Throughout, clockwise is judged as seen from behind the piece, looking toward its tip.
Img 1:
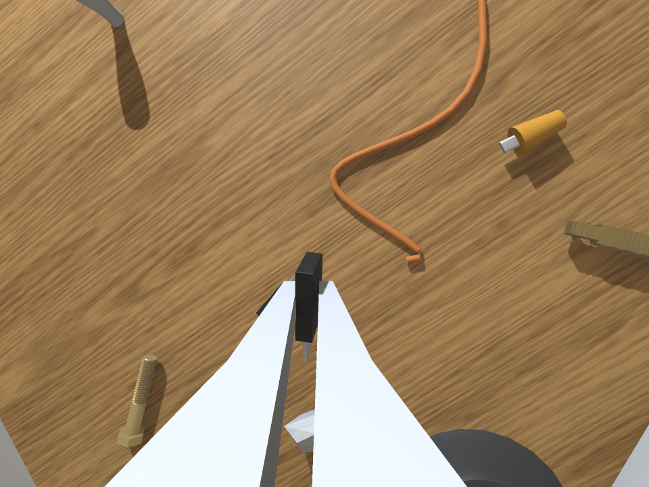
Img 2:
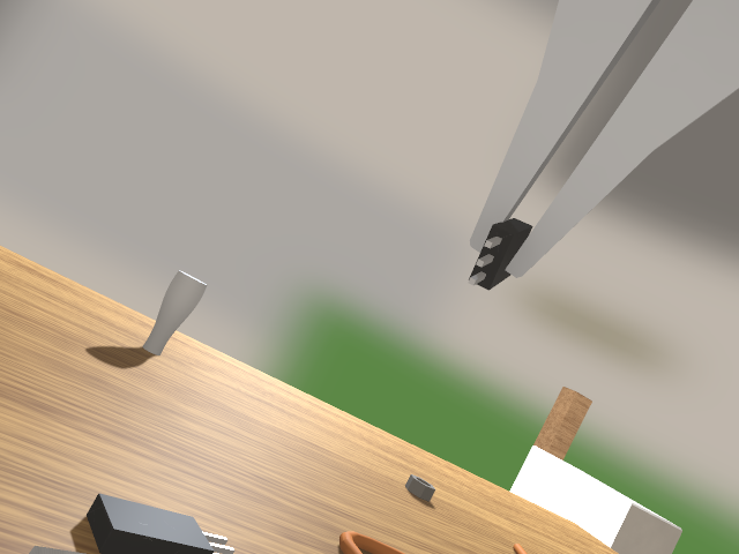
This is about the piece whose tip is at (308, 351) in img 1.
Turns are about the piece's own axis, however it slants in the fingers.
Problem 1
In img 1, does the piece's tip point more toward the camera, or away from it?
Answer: away
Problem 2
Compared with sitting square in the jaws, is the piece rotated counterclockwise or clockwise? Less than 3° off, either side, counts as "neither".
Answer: clockwise
